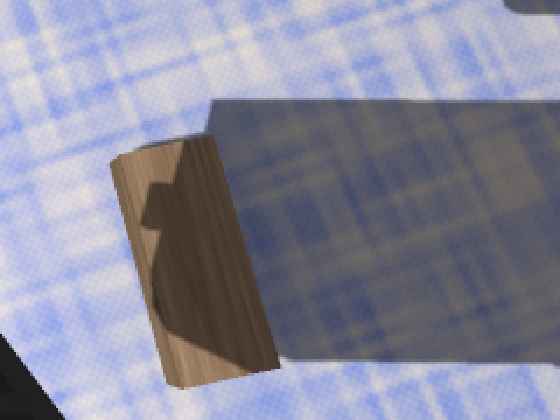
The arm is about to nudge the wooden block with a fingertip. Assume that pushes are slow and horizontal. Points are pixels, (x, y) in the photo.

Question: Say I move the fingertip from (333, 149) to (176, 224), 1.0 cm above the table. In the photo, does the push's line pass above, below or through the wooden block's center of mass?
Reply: Above it

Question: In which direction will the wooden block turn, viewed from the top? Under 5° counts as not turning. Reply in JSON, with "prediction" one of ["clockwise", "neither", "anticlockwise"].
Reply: {"prediction": "anticlockwise"}
